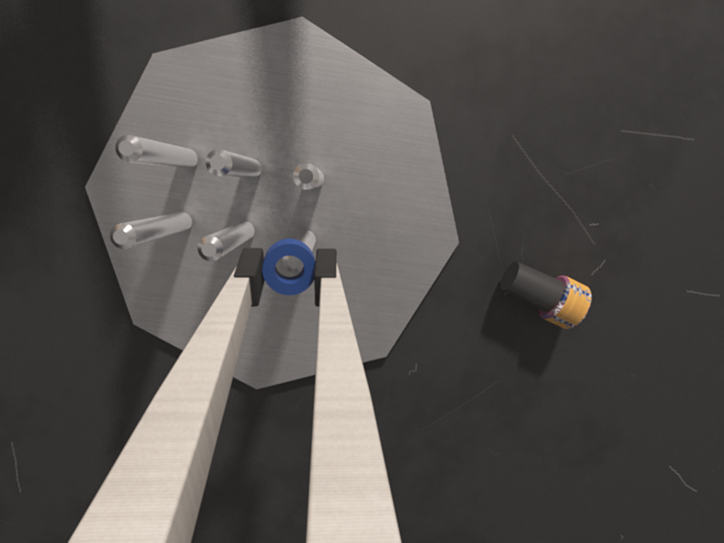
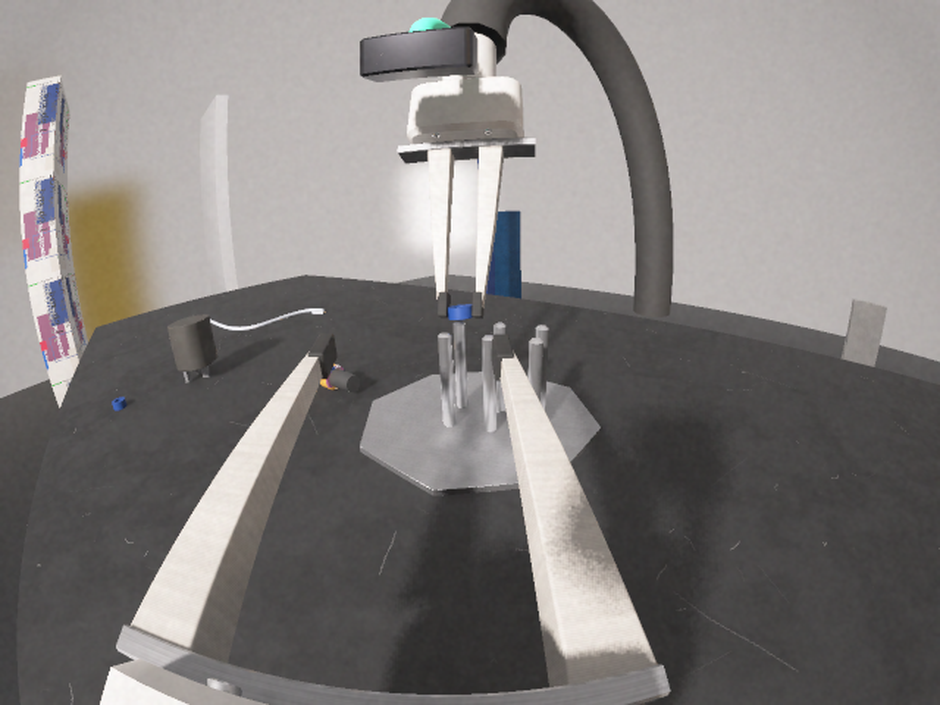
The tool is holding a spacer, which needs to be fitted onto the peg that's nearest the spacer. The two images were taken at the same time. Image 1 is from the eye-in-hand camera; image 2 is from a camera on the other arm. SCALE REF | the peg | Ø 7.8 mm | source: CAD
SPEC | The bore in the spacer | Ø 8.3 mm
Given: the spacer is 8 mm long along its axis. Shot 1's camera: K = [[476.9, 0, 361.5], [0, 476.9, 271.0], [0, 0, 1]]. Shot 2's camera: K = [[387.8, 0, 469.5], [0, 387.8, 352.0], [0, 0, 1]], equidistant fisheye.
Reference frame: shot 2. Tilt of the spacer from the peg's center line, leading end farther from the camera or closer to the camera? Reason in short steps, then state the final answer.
If it were straight, the spacer would be seen about 76° from end-on
It's seen about 82° from end-on
Its back end leans 82 - 76 = 6° farther from the camera, so its leading end points closer to the camera
Final answer: closer

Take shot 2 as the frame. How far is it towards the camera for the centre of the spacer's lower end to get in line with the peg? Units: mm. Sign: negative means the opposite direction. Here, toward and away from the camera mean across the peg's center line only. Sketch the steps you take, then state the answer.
Leading end at [461, 318], peg at [459, 321]
Gap along the axis ≈ 2.0 mm
Pushed straight on, it lands at [461, 321]
Its miss has a component of 0.0 px closer to the camera
Scale that way ≈ 0.41 px/mm
Offset = 0.0 / 0.41 = 0.0 mm
Final answer: 0.0

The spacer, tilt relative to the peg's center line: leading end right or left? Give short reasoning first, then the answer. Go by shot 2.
Leading end at [461, 318]
10 mm back along its center line: [459, 302]
If it were straight, that would be at [460, 302]
The difference has a component of 1.2 px left
At about 1.63 px/mm, that's 1.2 / 1.63 = 0.7 mm
Its back end leans asin(0.7 / 10) = 4° that way, so its leading end points right
Final answer: right

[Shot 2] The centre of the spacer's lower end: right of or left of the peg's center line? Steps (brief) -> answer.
Leading end at [461, 318], peg at [459, 321]
Gap along the axis ≈ 2.0 mm
Pushed straight on, it lands at [461, 321]
Its miss has a component of 2.2 px right
Scale that way ≈ 1.61 px/mm
Offset = 2.2 / 1.61 = 1.4 mm
Final answer: right

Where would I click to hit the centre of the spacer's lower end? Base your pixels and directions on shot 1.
[289, 263]

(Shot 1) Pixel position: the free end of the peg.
[294, 261]

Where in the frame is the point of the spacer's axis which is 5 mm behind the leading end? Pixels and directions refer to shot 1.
[289, 267]

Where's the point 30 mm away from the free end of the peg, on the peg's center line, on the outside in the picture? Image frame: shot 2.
[457, 273]

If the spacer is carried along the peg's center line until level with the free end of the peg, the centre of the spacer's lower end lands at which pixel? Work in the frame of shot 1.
[290, 262]

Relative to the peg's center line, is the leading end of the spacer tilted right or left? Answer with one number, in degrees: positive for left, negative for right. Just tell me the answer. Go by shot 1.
+5
